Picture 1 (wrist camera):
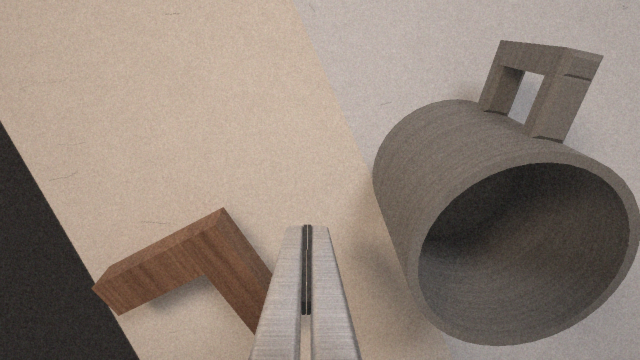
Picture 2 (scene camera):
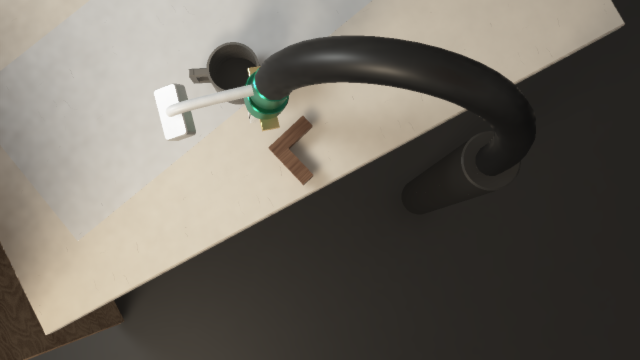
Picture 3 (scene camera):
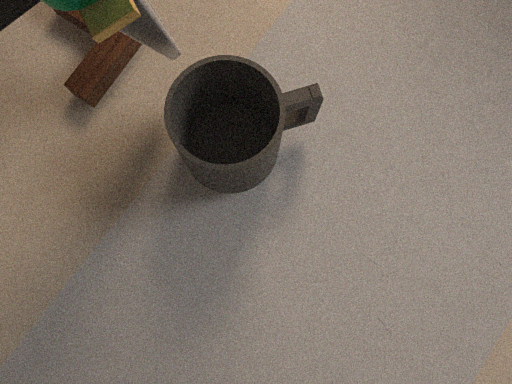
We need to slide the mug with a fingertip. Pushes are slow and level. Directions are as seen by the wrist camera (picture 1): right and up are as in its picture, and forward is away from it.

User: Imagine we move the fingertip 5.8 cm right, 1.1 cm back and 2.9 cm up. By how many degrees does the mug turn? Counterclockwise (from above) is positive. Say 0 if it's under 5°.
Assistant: -19
